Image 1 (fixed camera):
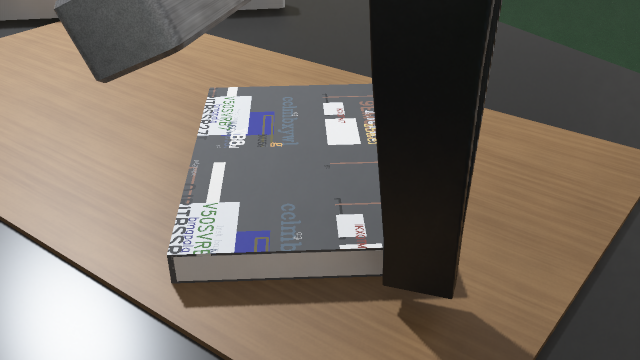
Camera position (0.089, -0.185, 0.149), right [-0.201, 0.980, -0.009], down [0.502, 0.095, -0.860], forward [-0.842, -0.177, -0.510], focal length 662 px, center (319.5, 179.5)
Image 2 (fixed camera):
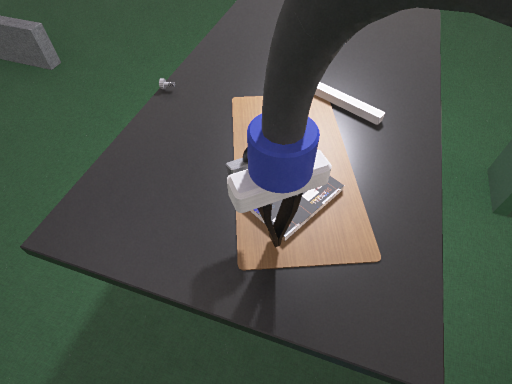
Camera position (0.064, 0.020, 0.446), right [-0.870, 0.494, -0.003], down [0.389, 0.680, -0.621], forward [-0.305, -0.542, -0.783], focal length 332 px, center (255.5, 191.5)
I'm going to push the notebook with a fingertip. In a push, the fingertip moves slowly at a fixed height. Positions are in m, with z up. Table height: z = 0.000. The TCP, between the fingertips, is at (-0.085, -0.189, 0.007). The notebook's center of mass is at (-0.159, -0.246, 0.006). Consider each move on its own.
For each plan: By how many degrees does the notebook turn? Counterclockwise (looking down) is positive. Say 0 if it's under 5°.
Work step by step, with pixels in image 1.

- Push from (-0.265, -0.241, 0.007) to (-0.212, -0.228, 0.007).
Center of mass: (300, 162)
Path: (350, 74) to (360, 115)
Looking along the push, its line passes 0.031 m left of the center of mass.
Pushing on the left turns it clockwise.
Answer: -11

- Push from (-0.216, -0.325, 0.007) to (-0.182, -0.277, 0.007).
Center of mass: (300, 162)
Path: (181, 96) to (248, 131)
Looking along the push, its line passes 0.001 m left of the center of mass.
The fingertip meets that side 50° from head-on, so it slides along it, and the force ends up left of the center of mass.
That turns it clockwise.
Answer: -18

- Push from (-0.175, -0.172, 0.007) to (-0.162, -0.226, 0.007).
Center of mass: (300, 162)
Path: (472, 158) to (347, 161)
Looking along the push, its line passes 0.002 m left of the center of mass.
That leaves almost no lever to turn it.
Answer: 0

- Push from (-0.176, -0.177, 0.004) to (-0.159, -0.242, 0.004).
Center of mass: (300, 162)
Path: (459, 162) to (310, 167)
Looking along the push, its line passes 0.001 m left of the center of mass.
That leaves almost no lever to turn it.
Answer: 0

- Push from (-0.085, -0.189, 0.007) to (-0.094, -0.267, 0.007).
Center of mass: (300, 162)
Path: (419, 283) to (205, 240)
Looking along the push, its line passes 0.067 m left of the center of mass.
Pushing on the left turns it clockwise.
Answer: -16
